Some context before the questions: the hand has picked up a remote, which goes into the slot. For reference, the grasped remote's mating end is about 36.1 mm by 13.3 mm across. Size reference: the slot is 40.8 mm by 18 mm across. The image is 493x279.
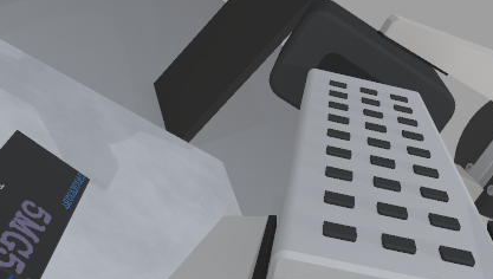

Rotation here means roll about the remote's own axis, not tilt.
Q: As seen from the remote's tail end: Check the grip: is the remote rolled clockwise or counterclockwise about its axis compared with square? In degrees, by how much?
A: clockwise, 12 degrees
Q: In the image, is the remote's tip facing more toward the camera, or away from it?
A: away
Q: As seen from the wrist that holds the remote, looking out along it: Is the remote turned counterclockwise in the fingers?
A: no
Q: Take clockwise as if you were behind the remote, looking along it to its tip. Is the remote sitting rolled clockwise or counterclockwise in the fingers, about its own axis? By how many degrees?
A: clockwise, 12 degrees
